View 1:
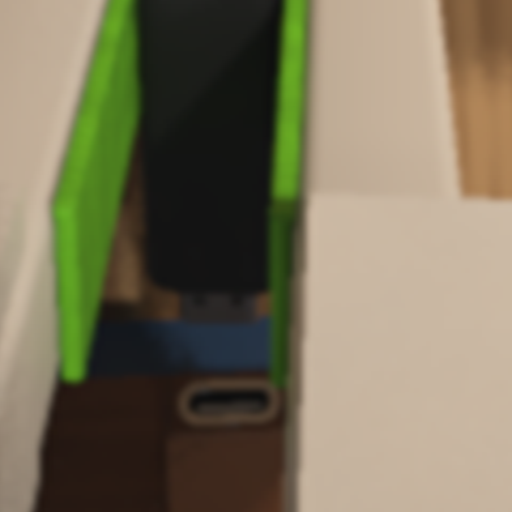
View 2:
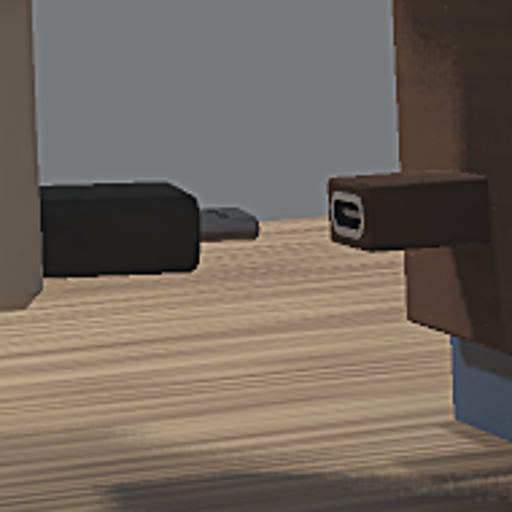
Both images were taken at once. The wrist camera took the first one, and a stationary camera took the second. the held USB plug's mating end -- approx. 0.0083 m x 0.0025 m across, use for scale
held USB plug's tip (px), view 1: x=219, y=314
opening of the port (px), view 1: x=229, y=401
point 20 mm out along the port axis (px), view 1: x=228, y=241
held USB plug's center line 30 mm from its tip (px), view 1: x=213, y=68
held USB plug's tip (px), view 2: x=248, y=223
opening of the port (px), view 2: x=347, y=214
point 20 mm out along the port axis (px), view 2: x=161, y=229
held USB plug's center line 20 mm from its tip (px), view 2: x=58, y=231
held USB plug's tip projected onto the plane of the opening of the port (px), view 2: x=350, y=215
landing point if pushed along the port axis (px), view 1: x=220, y=401

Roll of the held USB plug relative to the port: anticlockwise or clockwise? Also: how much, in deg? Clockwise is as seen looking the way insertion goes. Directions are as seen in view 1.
clockwise, 4 degrees

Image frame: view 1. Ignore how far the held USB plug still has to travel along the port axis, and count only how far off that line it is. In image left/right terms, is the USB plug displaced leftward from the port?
Yes

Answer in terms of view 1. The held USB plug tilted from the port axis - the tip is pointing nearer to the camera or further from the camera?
further

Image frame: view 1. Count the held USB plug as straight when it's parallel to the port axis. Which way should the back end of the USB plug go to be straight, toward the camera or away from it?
Away from the camera, by 2°.

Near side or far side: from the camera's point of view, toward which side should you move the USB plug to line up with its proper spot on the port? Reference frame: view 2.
Far side
